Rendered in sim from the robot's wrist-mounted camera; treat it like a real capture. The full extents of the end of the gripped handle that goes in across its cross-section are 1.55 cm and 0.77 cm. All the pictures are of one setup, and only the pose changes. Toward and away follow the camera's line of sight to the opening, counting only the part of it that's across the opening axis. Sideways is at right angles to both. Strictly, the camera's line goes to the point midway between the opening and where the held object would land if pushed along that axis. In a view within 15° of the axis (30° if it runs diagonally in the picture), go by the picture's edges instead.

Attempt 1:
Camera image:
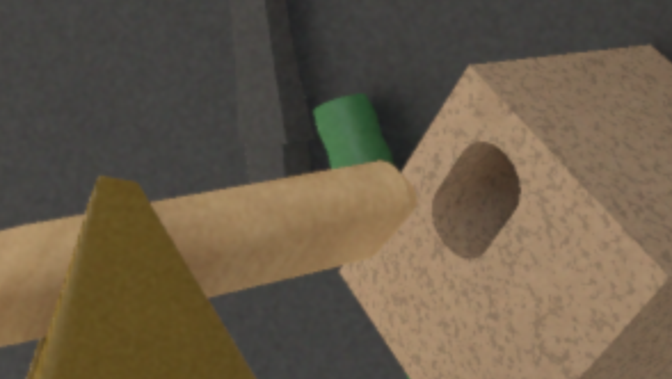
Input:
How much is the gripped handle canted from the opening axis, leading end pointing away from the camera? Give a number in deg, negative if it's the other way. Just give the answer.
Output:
-0.7

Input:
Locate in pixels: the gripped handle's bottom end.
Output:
(395, 205)

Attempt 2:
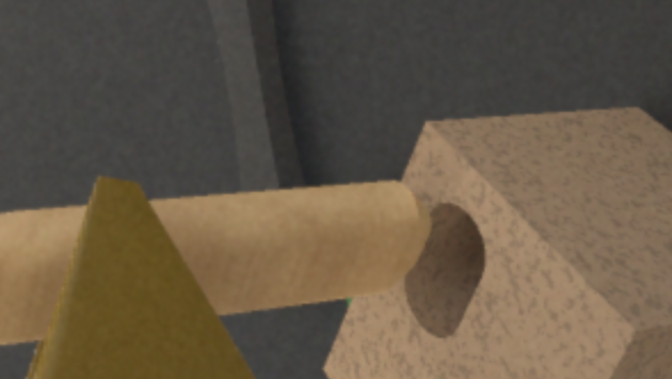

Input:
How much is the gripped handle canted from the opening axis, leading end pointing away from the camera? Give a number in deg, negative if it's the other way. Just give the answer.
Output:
-0.7

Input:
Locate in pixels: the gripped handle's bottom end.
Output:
(412, 234)

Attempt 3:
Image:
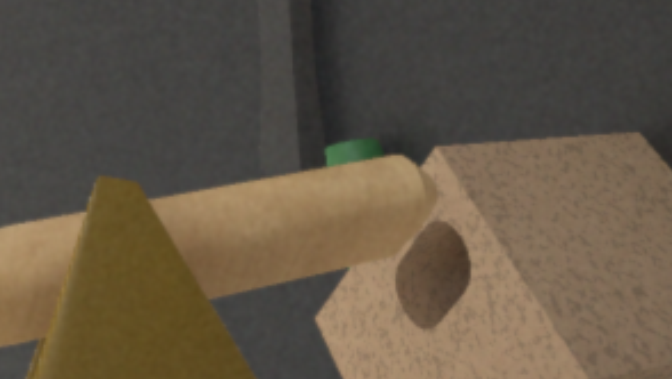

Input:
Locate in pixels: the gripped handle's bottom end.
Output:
(417, 201)

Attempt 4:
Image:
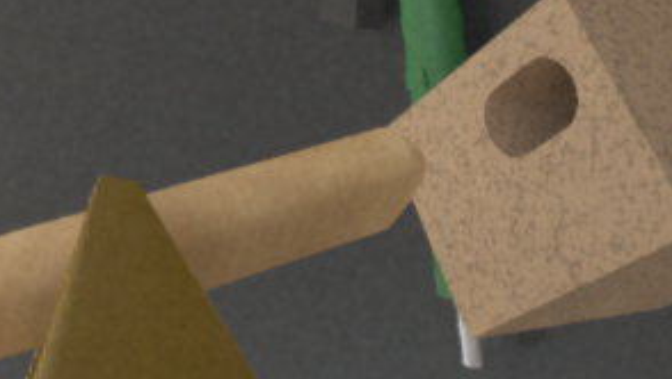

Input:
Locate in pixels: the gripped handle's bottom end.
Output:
(407, 171)

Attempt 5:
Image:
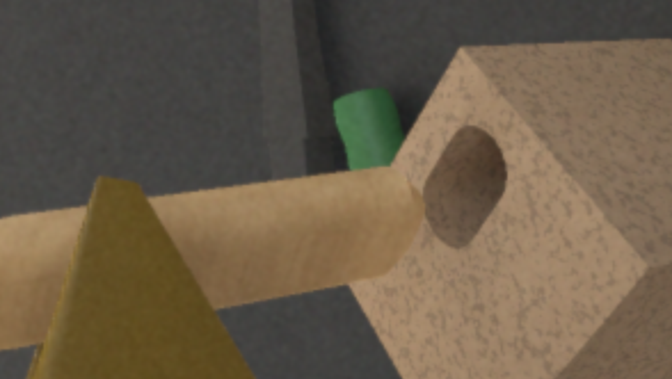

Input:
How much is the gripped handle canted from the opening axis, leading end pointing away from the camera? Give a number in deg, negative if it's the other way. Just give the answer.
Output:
1.3

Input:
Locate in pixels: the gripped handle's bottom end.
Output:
(406, 217)

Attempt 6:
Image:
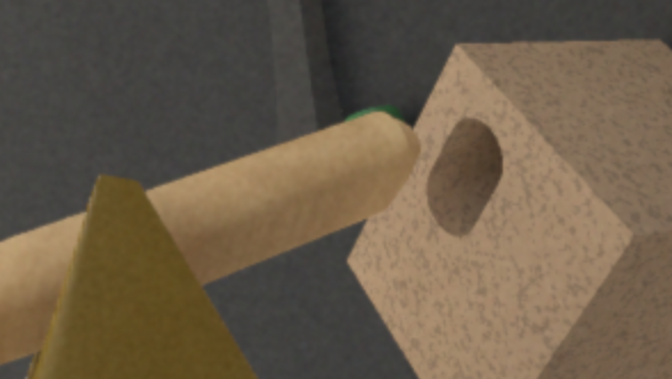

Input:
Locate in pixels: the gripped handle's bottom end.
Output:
(401, 153)

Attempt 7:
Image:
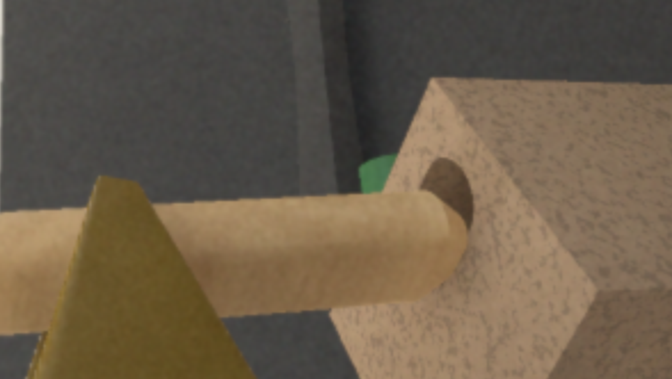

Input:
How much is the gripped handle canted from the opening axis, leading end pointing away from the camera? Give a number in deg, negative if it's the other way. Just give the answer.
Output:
-3.6

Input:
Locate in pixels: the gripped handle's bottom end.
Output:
(449, 244)

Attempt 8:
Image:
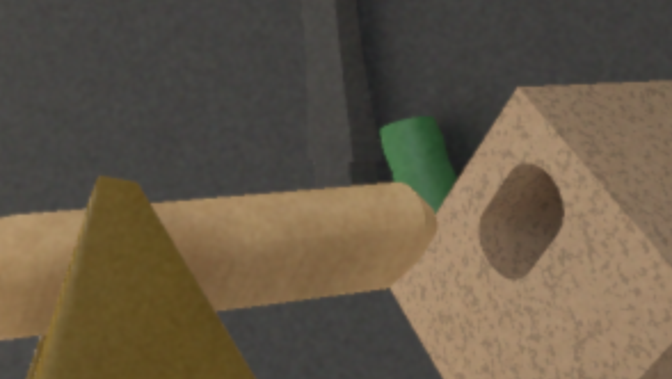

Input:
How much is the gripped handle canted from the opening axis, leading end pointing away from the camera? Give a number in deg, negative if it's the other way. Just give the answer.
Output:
0.0

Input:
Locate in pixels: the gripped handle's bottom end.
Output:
(416, 233)
